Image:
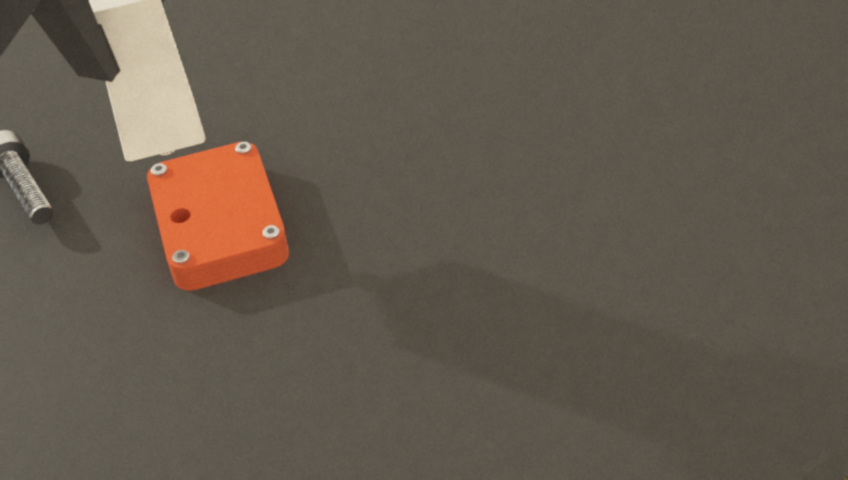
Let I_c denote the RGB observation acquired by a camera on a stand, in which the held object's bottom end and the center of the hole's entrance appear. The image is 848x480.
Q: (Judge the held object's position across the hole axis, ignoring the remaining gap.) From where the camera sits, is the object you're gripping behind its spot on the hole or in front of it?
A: Behind
